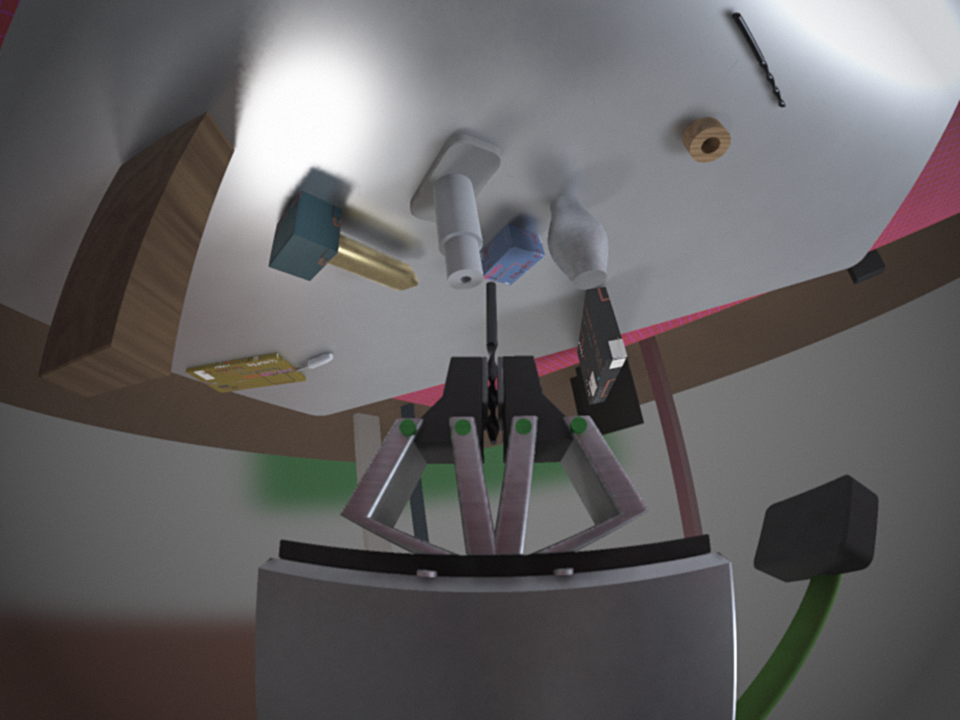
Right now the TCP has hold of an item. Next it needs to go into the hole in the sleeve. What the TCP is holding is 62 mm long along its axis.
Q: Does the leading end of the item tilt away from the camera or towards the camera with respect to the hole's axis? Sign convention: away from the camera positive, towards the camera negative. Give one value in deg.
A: 9
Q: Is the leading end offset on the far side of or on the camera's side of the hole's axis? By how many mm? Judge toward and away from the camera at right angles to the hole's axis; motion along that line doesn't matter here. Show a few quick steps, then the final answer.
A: Leading end at (491, 284), hole at (465, 279)
Gap along the axis ≈ 1.9 mm
Pushed straight in, it lands at (490, 280)
Its miss has a component of 4.1 px away from the camera
Scale that way ≈ 1.43 px/mm
Offset = 4.1 / 1.43 = 2.9 mm
Final answer: Far side, 2.9 mm
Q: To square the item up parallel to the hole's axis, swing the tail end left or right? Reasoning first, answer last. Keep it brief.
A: Leading end at (491, 284)
50 mm back along its center line: (492, 405)
If it were straight, that would be at (513, 411)
The difference has a component of 19.5 px left
At about 3.1 px/mm, that's 19.5 / 3.1 = 6.3 mm
Its tail end leans asin(6.3 / 50) = 7° that way, so its leading end points right
Final answer: Right
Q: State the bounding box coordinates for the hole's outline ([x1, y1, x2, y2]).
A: [459, 276, 471, 282]
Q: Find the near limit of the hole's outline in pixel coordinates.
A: (464, 276)
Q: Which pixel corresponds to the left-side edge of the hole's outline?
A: (459, 280)
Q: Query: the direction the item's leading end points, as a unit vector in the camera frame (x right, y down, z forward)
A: [-0.01, -0.86, 0.50]
